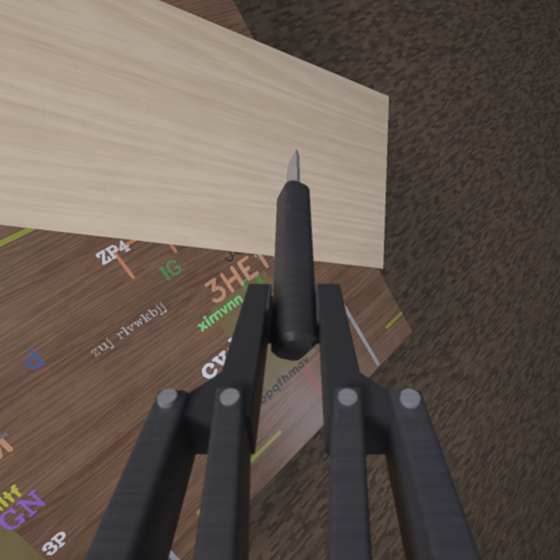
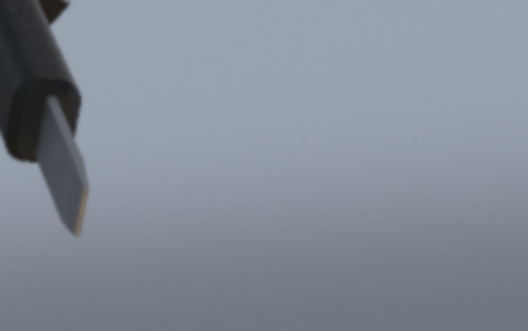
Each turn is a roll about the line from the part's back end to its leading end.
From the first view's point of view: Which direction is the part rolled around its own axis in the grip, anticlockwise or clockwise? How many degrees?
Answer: 27° clockwise
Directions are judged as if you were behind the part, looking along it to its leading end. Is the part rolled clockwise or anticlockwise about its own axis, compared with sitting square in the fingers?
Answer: Clockwise
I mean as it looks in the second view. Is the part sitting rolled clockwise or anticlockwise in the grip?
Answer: Anticlockwise
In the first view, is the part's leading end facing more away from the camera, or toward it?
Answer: Away
